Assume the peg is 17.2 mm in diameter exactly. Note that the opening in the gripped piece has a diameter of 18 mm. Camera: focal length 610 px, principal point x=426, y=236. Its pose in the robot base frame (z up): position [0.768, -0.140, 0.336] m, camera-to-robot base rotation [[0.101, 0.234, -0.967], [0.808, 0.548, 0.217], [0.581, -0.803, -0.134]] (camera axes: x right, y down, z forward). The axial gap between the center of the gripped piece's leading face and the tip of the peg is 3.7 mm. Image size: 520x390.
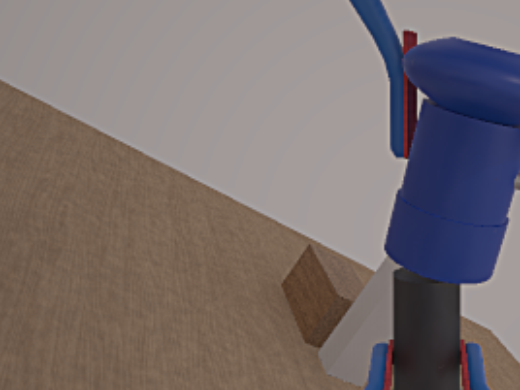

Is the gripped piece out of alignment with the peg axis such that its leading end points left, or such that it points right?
Left
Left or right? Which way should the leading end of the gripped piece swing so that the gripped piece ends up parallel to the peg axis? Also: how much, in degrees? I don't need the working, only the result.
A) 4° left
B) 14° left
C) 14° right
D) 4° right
C
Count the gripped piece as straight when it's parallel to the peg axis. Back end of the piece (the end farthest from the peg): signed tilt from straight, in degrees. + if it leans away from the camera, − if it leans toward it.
-6°
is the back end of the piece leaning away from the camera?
no
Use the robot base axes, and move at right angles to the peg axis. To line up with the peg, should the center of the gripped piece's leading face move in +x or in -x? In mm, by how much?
-x, 1.1 mm
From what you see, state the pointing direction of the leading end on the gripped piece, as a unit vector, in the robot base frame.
[-0.11, 0.38, -0.92]
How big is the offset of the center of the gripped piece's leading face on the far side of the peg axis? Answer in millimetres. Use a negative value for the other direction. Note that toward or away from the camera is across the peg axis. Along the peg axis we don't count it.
-0.8
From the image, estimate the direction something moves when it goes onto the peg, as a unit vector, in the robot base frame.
[0.02, 0.58, -0.81]
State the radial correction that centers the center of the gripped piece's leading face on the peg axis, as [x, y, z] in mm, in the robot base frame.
[-1.1, -2.2, -1.6]
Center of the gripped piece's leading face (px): x=438, y=259
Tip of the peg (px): x=426, y=273
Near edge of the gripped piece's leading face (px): x=437, y=281
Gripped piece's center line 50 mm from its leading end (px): x=494, y=54
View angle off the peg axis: 74°
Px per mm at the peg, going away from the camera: 1.1
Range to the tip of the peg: 15.2 cm
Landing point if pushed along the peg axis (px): x=438, y=274
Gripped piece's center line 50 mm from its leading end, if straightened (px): x=439, y=48
